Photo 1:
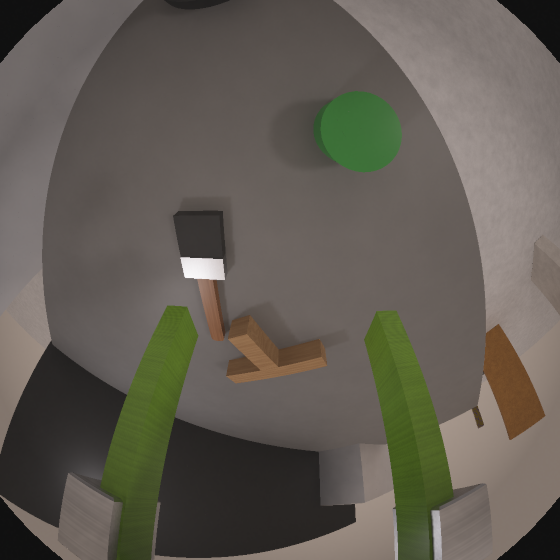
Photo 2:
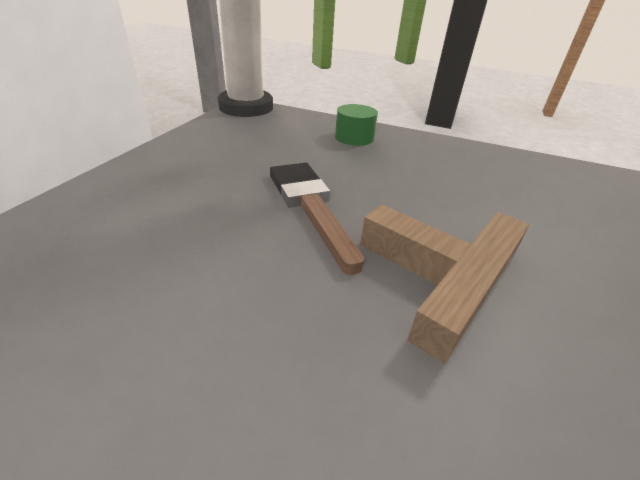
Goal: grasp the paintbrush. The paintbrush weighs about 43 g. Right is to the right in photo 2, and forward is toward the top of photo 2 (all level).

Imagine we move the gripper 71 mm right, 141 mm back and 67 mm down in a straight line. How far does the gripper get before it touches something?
All the way
